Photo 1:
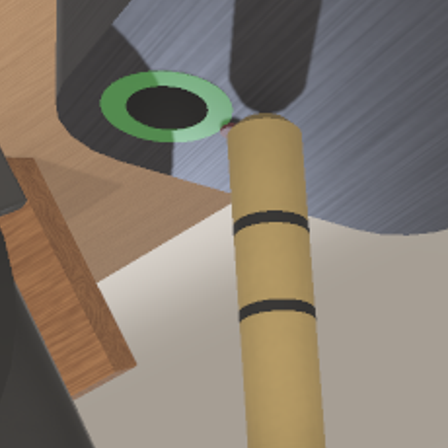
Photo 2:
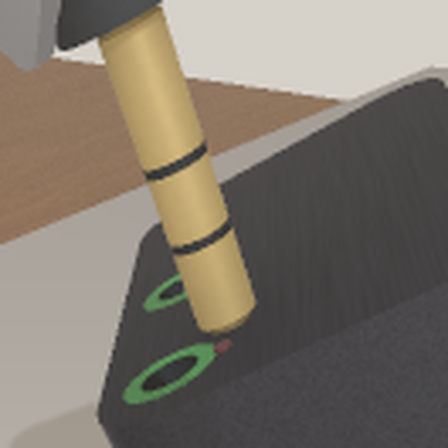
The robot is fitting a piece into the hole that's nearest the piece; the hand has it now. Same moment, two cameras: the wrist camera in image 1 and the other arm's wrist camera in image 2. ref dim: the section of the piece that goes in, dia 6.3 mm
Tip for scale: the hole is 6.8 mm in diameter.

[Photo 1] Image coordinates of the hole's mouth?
(167, 108)
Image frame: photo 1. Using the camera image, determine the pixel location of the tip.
(263, 125)
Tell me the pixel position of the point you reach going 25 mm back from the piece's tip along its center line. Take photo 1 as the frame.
(284, 411)
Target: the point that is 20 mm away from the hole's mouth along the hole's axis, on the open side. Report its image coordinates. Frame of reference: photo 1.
(168, 332)
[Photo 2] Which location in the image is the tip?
(229, 322)
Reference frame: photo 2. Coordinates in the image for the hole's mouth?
(169, 373)
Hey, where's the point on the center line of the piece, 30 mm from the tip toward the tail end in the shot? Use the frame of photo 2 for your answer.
(125, 12)
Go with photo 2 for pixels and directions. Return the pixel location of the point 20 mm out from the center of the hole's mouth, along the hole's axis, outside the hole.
(85, 191)
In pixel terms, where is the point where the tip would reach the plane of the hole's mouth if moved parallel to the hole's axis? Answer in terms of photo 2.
(233, 331)
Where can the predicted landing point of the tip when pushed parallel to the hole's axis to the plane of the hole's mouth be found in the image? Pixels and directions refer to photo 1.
(263, 114)
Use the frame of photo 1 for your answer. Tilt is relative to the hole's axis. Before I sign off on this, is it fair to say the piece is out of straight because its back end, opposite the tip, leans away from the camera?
Yes
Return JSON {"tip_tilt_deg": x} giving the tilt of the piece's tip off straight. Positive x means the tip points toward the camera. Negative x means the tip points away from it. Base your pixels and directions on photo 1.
{"tip_tilt_deg": 3}
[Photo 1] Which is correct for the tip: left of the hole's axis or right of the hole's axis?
Right
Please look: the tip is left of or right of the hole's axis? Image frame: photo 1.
Right
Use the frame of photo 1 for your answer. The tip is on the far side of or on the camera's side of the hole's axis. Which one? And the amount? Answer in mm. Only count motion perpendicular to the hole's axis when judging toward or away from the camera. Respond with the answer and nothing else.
Far side, 0.6 mm
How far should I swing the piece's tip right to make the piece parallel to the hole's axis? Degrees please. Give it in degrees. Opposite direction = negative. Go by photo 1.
+3
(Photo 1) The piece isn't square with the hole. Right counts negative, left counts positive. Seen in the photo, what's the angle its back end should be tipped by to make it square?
3°
